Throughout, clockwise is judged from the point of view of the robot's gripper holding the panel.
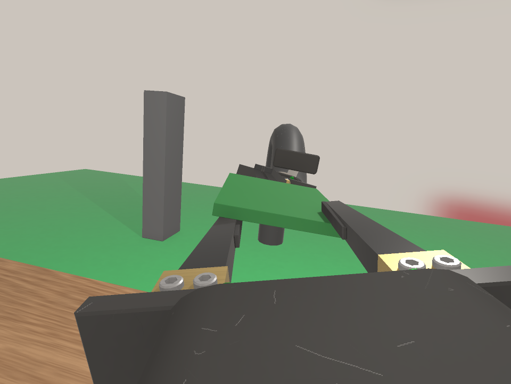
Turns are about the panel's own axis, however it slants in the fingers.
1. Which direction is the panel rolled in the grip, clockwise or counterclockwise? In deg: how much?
15° clockwise
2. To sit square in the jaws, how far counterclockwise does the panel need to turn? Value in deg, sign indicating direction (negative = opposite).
15
